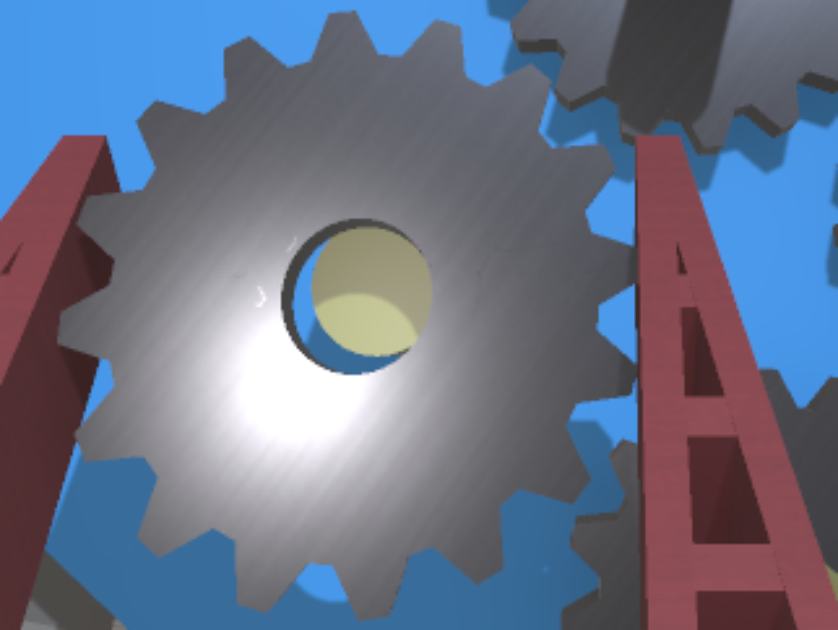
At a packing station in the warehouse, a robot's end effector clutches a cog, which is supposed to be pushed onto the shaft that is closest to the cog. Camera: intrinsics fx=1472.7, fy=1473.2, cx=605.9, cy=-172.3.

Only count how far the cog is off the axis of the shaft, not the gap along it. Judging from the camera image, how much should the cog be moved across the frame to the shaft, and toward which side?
1.0 mm toward the right

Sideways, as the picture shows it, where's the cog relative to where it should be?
Too far left

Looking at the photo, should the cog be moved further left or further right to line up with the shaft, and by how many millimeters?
Further right, 1.0 mm

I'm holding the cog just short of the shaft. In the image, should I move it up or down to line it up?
up

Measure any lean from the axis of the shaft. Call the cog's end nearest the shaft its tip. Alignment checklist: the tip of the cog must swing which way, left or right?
right

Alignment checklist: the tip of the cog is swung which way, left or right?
left
